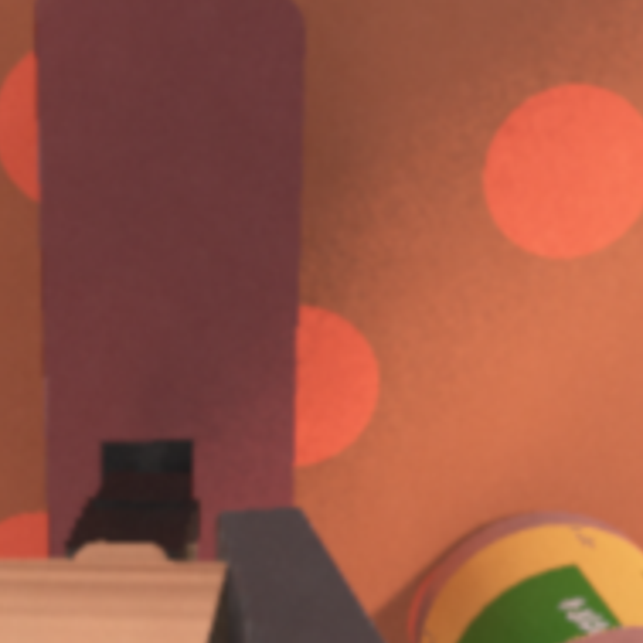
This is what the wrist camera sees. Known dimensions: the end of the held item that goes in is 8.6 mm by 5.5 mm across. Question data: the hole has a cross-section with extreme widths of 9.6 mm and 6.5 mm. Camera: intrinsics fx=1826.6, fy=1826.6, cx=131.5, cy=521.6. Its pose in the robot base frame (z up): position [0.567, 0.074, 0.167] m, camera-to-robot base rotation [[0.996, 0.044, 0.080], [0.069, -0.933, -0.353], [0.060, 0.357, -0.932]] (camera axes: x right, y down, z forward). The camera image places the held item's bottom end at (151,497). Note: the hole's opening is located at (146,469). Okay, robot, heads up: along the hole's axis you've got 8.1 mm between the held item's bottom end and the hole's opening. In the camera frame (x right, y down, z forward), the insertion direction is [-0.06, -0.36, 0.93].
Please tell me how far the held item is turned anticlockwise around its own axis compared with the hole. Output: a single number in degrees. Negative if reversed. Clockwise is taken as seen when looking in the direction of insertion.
1.9
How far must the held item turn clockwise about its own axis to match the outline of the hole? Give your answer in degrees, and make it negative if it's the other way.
1.9
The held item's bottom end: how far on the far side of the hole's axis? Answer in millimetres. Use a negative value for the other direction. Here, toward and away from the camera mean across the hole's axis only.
0.0
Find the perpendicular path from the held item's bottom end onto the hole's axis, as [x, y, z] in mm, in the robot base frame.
[0.1, 0.0, 0.0]
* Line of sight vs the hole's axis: 19.7°
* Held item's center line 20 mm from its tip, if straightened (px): (167,575)
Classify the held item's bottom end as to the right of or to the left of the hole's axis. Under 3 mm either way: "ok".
ok
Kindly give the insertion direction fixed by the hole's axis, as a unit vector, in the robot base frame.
[0.00, 0.00, -1.00]
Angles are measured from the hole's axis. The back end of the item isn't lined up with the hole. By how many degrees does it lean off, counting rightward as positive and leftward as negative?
-11.4°
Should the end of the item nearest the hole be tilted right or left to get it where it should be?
left
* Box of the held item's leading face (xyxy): [109, 471, 193, 522]
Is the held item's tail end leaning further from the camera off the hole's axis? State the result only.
No
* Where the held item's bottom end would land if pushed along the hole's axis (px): (146,470)
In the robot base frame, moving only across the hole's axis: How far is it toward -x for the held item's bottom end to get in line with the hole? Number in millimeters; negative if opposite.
-0.1
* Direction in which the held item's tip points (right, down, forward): [0.14, -0.35, 0.93]
